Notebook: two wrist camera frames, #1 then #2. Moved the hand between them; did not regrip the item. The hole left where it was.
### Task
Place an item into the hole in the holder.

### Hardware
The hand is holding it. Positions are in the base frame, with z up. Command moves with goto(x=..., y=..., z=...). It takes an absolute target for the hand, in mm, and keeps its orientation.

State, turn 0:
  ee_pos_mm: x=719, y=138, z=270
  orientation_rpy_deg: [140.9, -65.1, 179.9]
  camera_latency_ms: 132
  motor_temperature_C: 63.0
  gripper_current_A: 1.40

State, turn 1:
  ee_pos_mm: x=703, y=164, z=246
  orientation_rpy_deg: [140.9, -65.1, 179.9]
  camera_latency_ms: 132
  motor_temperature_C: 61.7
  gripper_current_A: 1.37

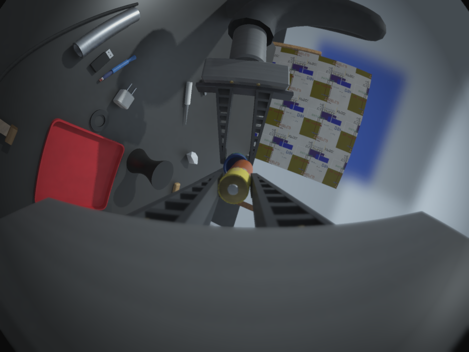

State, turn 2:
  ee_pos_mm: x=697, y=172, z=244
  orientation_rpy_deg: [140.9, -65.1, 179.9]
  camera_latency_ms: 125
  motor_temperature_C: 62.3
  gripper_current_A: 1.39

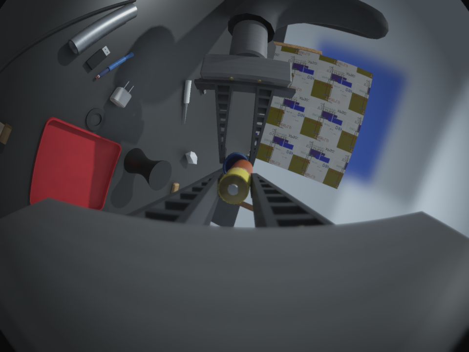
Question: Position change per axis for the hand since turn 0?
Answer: x=-22, y=34, z=-26
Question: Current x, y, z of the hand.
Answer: x=697, y=172, z=244
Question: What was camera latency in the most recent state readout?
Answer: 125 ms
